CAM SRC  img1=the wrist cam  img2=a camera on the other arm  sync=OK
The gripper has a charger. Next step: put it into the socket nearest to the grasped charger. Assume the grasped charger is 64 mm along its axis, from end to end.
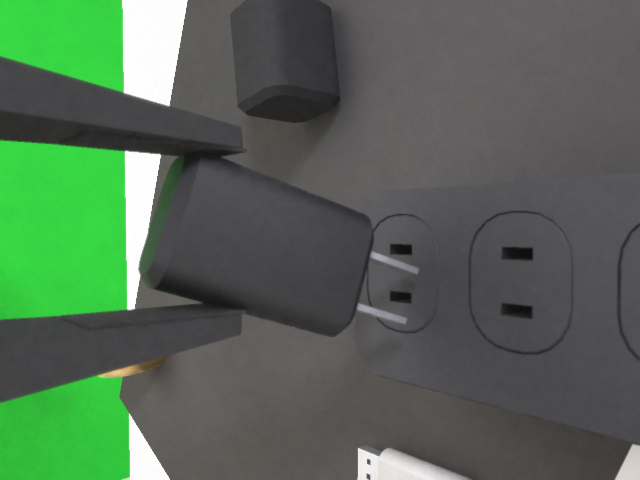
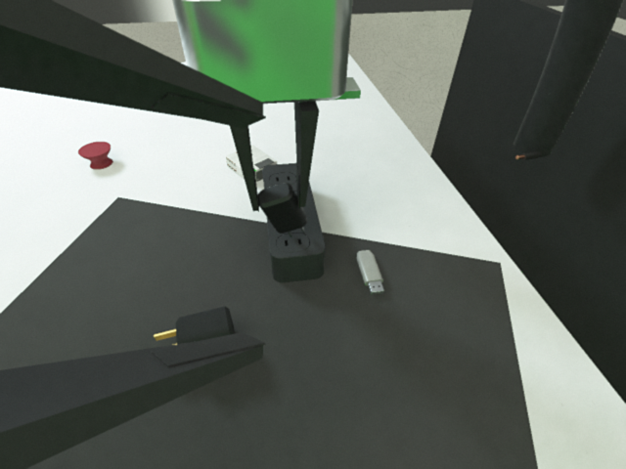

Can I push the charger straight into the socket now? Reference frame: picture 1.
Not yet. Swing the charger's back end 19° down in the image and 11° toward the camera, pivoting on its tip. Move the charger 5.9 mm up in the image and 5.9 mm away from the camera. Then push it straight in.
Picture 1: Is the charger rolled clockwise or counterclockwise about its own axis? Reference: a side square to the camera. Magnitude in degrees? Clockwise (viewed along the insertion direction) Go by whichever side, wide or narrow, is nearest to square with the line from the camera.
7° counterclockwise
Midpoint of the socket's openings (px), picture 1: (400, 273)
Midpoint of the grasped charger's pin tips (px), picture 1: (406, 295)
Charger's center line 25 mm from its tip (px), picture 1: (322, 267)
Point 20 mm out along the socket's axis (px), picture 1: (345, 276)
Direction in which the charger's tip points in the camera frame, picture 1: [0.85, 0.30, 0.44]
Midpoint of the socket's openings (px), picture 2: (293, 242)
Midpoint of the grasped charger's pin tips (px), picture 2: (297, 232)
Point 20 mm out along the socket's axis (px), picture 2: (292, 226)
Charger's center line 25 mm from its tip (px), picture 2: (289, 218)
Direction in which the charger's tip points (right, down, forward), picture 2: [0.26, 0.48, 0.84]
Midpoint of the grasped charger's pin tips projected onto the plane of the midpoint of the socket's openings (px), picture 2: (297, 236)
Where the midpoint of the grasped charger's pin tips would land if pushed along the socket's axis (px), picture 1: (420, 294)
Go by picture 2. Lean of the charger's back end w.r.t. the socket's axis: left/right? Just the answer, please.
Left
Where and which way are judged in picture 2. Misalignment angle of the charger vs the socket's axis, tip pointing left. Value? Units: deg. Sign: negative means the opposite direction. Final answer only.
-16
